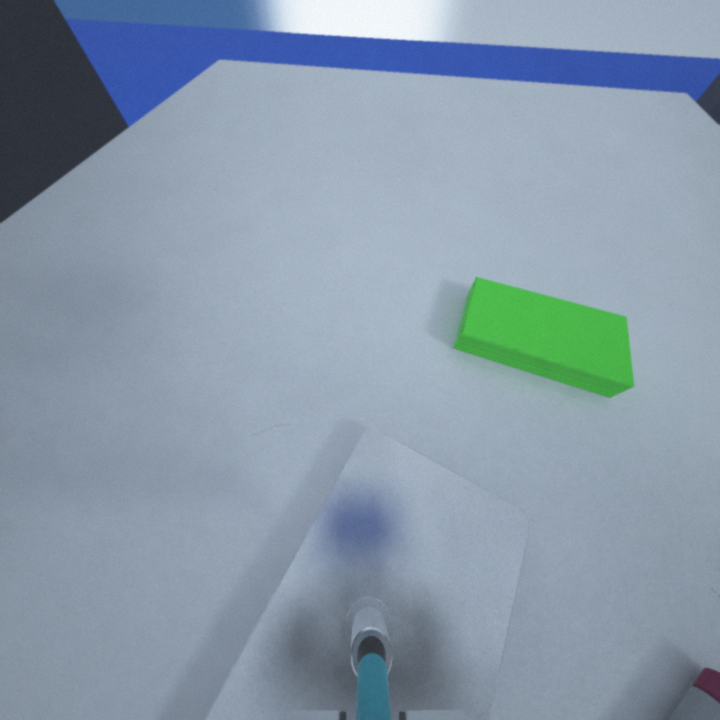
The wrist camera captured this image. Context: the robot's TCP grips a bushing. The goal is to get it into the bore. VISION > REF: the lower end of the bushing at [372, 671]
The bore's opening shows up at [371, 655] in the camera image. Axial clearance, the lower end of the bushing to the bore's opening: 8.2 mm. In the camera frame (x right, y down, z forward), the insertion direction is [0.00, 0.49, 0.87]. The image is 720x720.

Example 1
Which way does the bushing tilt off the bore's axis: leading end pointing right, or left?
right
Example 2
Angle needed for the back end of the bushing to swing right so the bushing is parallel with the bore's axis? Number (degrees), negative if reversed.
3
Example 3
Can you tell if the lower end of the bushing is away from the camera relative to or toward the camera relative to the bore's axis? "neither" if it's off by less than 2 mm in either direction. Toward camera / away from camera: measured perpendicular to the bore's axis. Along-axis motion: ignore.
neither
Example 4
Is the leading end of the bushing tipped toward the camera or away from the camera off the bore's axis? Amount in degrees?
toward, 14°
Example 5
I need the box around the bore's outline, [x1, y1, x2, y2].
[357, 635, 386, 676]
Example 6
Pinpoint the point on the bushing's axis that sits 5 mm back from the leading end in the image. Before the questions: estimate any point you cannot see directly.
[372, 692]
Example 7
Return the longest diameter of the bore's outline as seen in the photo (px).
41 px
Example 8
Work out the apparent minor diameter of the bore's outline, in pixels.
29 px
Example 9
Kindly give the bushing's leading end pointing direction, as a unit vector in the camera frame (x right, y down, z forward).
[0.03, 0.27, 0.96]
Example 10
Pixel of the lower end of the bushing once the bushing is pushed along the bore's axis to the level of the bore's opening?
[371, 655]
